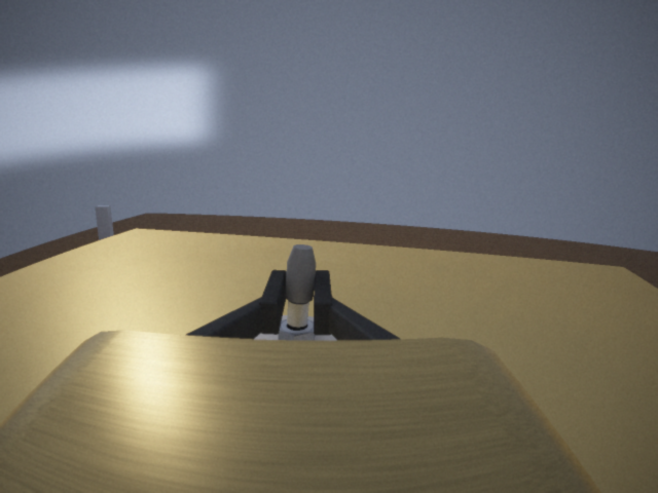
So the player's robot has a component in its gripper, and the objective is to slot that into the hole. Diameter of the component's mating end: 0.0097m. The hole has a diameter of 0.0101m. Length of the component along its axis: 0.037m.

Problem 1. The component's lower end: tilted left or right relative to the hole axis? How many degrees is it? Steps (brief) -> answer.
Lower end at (297, 324)
30 mm back along its center line: (301, 263)
If it were straight, that would be at (296, 263)
The difference has a component of 5.6 px right
At about 2.31 px/mm, that's 5.6 / 2.31 = 2.4 mm
Its back end leans asin(2.4 / 30) = 5° that way, so its lower end points left
So: 5 deg left
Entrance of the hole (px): (297, 325)
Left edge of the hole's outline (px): (286, 325)
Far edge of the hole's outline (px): (297, 320)
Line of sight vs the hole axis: 61 deg
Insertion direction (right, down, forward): [-0.01, 0.96, 0.28]
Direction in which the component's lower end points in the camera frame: [-0.09, 0.96, 0.27]
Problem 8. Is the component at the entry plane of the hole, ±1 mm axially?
Yes
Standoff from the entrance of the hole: 0.4 mm
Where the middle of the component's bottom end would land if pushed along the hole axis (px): (297, 325)
